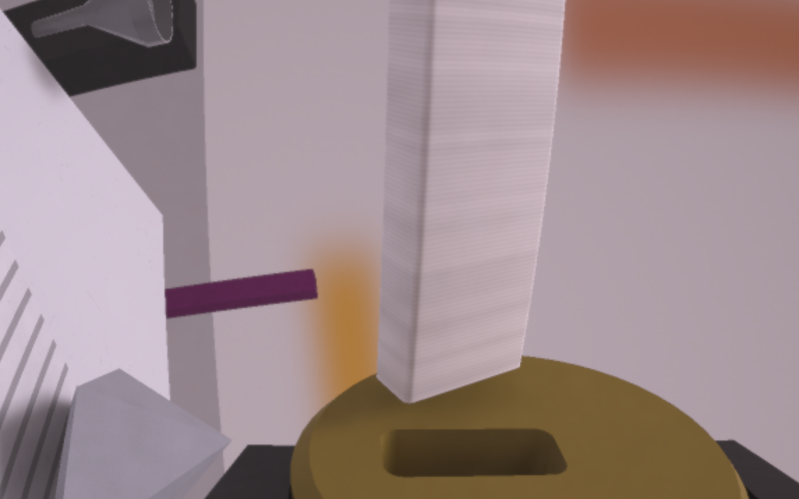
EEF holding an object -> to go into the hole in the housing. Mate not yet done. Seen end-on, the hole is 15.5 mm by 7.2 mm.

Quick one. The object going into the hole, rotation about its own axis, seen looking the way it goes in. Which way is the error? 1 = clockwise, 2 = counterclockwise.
2
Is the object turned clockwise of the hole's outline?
No.
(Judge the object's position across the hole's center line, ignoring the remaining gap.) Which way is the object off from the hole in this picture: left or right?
left
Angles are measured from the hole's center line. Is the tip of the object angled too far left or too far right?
Too far left
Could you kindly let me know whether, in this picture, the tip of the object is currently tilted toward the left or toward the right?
The tip is tilted toward the left.
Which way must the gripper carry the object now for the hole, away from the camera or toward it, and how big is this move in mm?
Toward the camera, 9 mm.
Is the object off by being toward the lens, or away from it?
Away from the lens, 9 mm.
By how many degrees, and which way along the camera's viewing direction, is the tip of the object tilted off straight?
5° away from the camera
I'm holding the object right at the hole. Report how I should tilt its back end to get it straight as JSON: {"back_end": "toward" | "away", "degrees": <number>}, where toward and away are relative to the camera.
{"back_end": "away", "degrees": 5}
